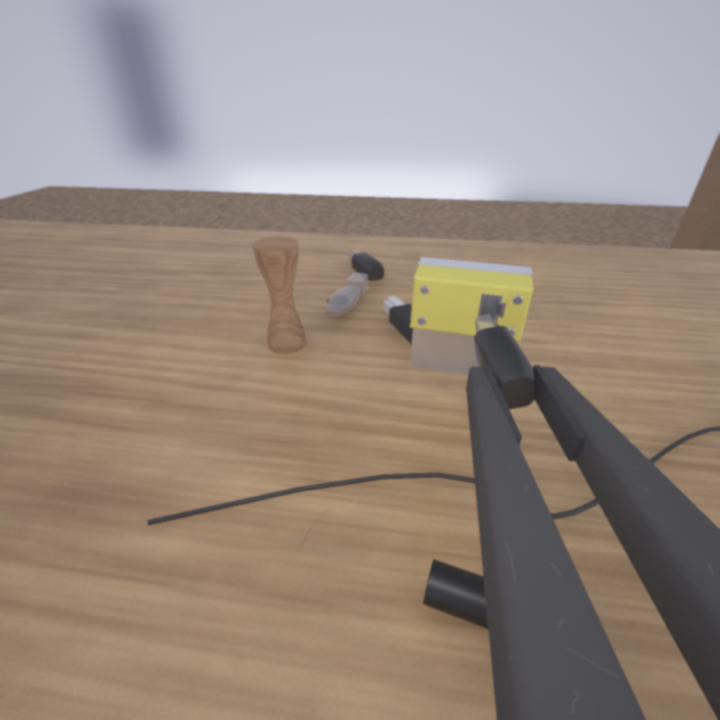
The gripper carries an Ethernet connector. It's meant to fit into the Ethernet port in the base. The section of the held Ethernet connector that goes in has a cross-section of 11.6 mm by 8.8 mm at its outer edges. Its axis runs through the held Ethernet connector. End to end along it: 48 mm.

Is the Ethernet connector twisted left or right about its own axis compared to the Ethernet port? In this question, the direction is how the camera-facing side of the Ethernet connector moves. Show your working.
Across its tip, its midline runs from (473, 328) to (493, 324)
Matched to the Ethernet port, that would run from (473, 326) to (492, 326)
So it's rolled about 14° left
=> left
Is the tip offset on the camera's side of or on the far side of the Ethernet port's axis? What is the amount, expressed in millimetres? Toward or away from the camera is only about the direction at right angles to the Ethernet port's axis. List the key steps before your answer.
Tip at (483, 326), Ethernet port at (489, 308)
Gap along the axis ≈ 11.2 mm
Pushed straight in, it lands at (483, 314)
Its miss has a component of 6.2 px away from the camera
Scale that way ≈ 1.95 px/mm
Offset = 6.2 / 1.95 = 3.2 mm
=> far side, 3.2 mm
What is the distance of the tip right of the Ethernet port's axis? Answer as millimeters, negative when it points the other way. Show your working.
Tip at (483, 326), Ethernet port at (489, 308)
Gap along the axis ≈ 11.2 mm
Pushed straight in, it lands at (483, 314)
Its miss has a component of 5.4 px left
Scale that way ≈ 2.26 px/mm
Offset = 5.4 / 2.26 = 2.4 mm
=> -2.4
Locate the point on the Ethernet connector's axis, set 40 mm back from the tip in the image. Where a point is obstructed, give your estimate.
(510, 379)
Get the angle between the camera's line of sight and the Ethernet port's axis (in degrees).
26°
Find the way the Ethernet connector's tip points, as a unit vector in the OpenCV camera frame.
[0.00, -0.55, 0.83]
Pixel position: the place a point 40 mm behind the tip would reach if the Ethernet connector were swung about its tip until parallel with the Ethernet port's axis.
(480, 377)
